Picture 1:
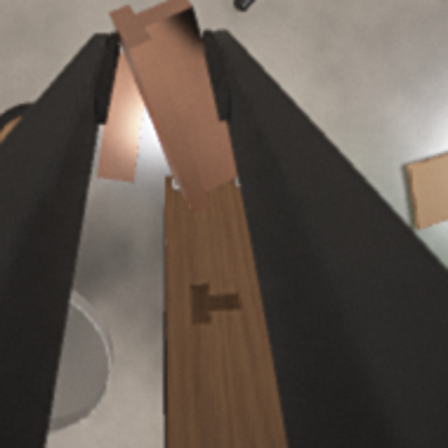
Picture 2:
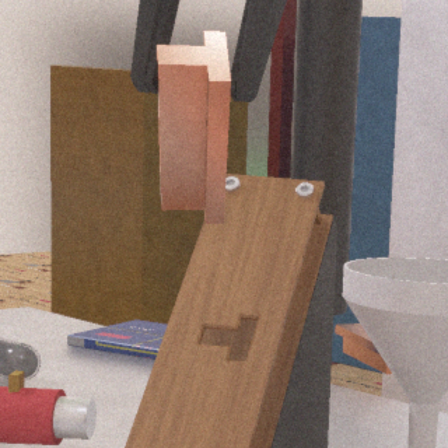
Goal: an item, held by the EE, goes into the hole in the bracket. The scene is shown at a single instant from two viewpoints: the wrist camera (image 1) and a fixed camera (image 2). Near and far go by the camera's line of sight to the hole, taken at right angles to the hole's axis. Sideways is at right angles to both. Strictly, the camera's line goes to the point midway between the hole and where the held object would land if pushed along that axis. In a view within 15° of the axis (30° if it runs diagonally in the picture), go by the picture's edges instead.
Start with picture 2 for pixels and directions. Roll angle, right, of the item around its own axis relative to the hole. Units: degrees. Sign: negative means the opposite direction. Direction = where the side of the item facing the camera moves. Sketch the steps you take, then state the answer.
Across its tip, its midline runs from [161, 201] to [221, 200]
Matched to the hole, that would run from [162, 193] to [220, 208]
So it's rolled about 19° right
Answer: +19

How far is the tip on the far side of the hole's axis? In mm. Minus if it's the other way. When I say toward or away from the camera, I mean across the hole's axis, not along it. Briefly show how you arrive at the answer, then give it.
Picture 2: tip at [191, 201], hole at [226, 336]
Picture 1: tip at [209, 180], hole at [215, 301]
Let g be the gap along the axis, d the offset away from picture 2's camera, and s the offset to the right in picture 2
s ≈ 5.8 mm
In picture 2 it looks 38.0 mm out along the axis: 0.59 g + 0.81 d - 0.01 s = 38.0
In picture 1 it looks 32.0 mm out along the axis: 0.48 g - 0.62 d - 0.62 s = 32.0
Solving: g = 69.5 mm, d = -3.6 mm
Answer: -3.6

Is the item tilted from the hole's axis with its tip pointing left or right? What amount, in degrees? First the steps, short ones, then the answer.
Tip at [191, 201]
50 mm back along its center line: [192, 72]
If it were straight, that would be at [136, 65]
The difference has a component of 49.0 px right
At about 4.29 px/mm, that's 49.0 / 4.29 = 11.4 mm
Its tail end leans asin(11.4 / 50) = 13° that way, so its tip points left
Answer: 13° left

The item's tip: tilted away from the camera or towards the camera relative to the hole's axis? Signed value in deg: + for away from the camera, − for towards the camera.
+7

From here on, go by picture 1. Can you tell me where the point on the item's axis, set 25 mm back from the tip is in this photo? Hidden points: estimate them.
[187, 117]

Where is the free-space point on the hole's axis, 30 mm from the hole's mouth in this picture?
[223, 258]

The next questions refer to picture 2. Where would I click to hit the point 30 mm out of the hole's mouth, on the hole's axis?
[203, 282]

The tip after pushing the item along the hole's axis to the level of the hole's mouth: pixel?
[247, 338]

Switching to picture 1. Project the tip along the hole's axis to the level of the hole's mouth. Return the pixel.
[196, 301]

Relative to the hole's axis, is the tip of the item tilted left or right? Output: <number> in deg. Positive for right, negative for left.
+15

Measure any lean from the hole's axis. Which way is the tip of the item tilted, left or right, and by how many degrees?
Right, 15 degrees
